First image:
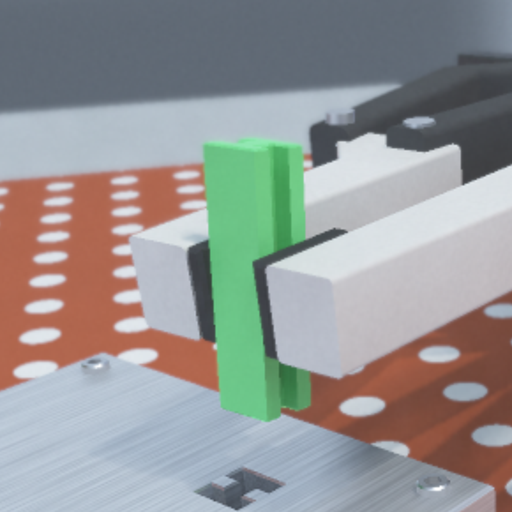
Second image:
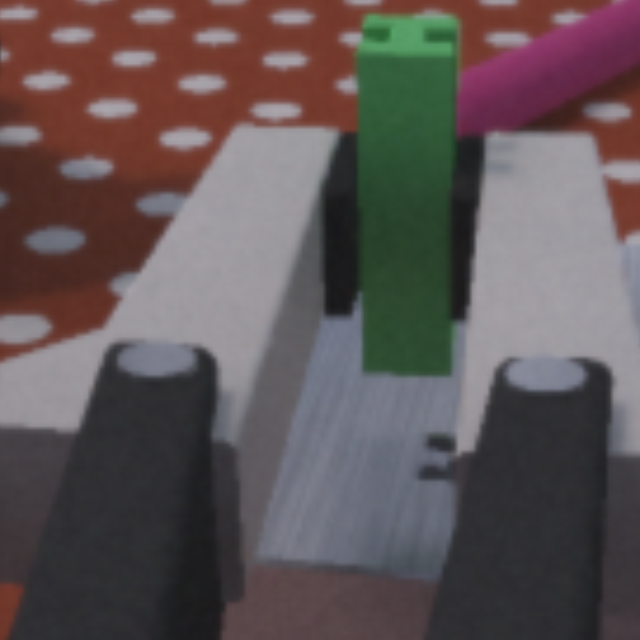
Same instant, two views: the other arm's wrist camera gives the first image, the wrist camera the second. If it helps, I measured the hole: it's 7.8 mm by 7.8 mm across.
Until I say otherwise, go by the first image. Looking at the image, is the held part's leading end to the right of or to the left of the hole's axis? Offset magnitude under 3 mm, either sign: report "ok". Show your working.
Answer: Tip at (266, 408), hole at (240, 487)
Gap along the axis ≈ 11.5 mm
Pushed straight in, it lands at (278, 491)
Its miss has a component of 37.0 px to the right
Scale that way ≈ 8.05 px/mm
Offset = 37.0 / 8.05 = 4.6 mm
Answer: Right

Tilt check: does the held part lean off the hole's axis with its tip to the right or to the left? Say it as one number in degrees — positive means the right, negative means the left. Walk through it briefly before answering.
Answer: Tip at (266, 408)
30 mm back along its center line: (253, 145)
If it were straight, that would be at (230, 150)
The difference has a component of 24.2 px to the right
At about 9.45 px/mm, that's 24.2 / 9.45 = 2.6 mm
Its back end leans asin(2.6 / 30) = 5° that way, so its tip points to the left
Answer: -5

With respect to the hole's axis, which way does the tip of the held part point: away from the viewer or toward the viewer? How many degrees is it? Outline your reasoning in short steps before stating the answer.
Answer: Tip at (266, 408)
30 mm back along its center line: (253, 145)
If it were straight, that would be at (230, 150)
The difference has a component of 4.5 px away from the viewer
At about 2.02 px/mm, that's 4.5 / 2.02 = 2.2 mm
Its back end leans asin(2.2 / 30) = 4° that way, so its tip points toward the viewer
Answer: Toward, 4 degrees

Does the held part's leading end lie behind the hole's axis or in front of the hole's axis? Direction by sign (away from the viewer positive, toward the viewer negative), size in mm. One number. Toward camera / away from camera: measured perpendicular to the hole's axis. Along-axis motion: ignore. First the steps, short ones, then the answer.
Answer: The first image: tip at (266, 408), hole at (240, 487)
The second image: tip at (410, 352), hole at (466, 458)
Let g be the gap along the axis, d the offset away from the first image's camera, and s the offset to the right in the first image
s ≈ 4.6 mm
In the first image it looks 9.0 mm out along the axis: 0.89 g + 0.47 d - 0.01 s = 9.0
In the second image it looks 9.1 mm out along the axis: 0.86 g - 0.36 d - 0.36 s = 9.1
Solving: g = 11.5 mm, d = -2.5 mm
Answer: -2.5

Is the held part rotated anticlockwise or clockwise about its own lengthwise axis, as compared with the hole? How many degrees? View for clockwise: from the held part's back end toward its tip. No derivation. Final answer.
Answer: Anticlockwise, 4 degrees

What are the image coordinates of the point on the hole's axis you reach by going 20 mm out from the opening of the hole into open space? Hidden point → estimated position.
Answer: (216, 338)

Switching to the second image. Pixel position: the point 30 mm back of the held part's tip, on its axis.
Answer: (408, 36)

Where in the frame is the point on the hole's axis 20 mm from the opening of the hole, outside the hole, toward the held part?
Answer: (469, 258)

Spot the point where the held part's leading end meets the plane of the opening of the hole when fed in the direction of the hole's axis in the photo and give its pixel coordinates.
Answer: (410, 466)
